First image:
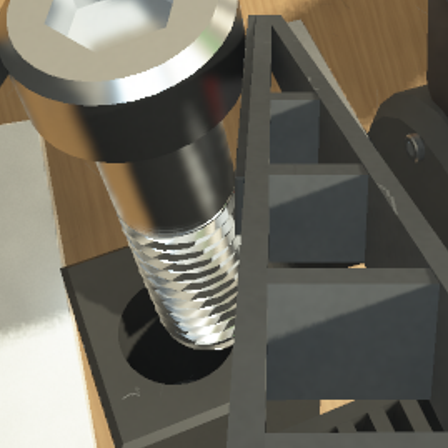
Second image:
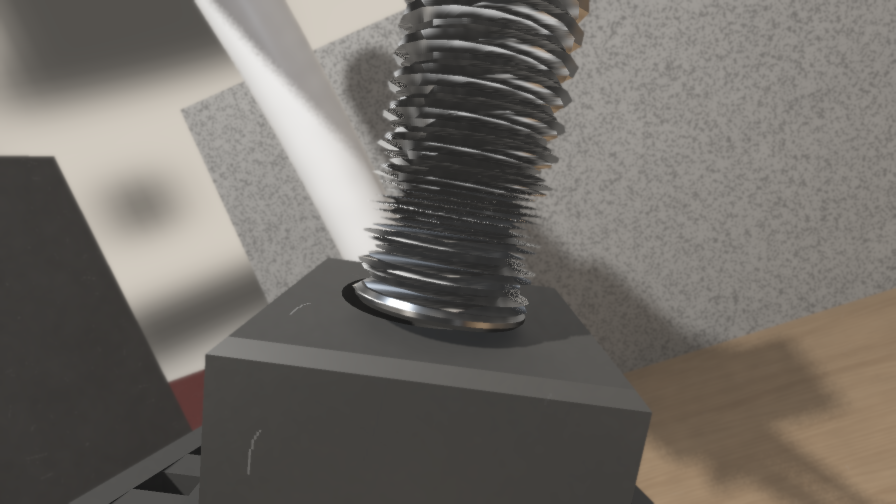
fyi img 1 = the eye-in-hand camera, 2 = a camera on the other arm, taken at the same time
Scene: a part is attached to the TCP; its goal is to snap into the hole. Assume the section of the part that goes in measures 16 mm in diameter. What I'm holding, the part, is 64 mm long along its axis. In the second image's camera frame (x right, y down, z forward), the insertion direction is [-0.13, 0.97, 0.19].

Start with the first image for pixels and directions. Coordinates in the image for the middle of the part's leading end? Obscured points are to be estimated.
[212, 304]
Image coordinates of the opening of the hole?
[178, 328]
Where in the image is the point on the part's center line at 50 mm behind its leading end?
[142, 88]
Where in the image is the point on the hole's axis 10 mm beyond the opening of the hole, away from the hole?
[173, 295]
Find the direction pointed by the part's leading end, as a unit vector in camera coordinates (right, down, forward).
[0.09, 0.64, 0.76]
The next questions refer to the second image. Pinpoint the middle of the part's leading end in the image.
[439, 308]
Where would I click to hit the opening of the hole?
[427, 298]
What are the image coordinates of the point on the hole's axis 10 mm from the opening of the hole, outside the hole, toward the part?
[440, 201]
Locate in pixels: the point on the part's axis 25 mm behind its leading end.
[491, 27]
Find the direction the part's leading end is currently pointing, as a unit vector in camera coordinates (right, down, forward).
[-0.18, 0.98, 0.08]
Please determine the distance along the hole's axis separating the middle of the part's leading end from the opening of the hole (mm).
1.0 mm
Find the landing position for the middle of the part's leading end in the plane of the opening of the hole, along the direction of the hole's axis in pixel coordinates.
[437, 318]
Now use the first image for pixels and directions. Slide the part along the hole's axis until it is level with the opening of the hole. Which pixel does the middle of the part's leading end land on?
[213, 307]
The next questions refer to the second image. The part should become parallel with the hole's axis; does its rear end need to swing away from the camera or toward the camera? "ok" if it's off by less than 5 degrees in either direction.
Toward
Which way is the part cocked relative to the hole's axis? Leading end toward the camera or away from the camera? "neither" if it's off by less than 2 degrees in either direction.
Toward
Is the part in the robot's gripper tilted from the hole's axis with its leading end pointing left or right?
Left
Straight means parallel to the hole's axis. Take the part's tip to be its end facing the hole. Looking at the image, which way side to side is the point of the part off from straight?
Left
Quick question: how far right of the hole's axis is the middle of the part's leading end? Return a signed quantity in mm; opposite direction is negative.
1.2
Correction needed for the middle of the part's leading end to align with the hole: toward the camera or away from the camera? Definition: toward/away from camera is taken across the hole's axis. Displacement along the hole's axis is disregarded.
Away
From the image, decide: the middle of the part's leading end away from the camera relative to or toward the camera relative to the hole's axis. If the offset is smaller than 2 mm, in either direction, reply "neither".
Toward
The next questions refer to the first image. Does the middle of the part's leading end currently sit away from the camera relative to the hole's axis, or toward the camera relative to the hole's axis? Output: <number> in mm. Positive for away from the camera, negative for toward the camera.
2.6
